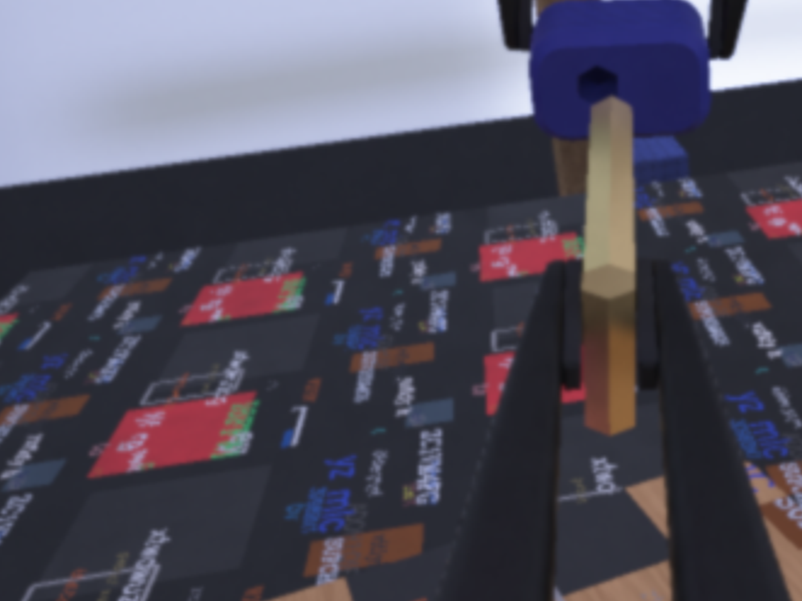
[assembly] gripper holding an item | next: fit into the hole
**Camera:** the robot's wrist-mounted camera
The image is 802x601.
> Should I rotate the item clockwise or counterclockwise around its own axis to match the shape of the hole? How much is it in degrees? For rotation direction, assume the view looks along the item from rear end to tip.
Counterclockwise, 2 deg
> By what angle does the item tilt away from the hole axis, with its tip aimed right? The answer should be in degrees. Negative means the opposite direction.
1
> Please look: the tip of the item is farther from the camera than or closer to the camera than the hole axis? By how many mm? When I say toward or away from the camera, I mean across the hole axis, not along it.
Closer, 1 mm
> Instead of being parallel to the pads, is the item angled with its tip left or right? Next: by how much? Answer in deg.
Right, 1 deg
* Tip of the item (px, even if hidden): (611, 115)
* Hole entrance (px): (597, 86)
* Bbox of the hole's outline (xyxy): [577, 66, 618, 105]
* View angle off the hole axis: 25 deg
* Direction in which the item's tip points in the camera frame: [0.00, -0.55, 0.83]
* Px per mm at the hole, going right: 6.2
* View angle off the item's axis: 27 deg
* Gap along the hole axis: 12 mm
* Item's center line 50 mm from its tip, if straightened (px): (612, 307)
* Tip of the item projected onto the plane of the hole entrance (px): (611, 82)
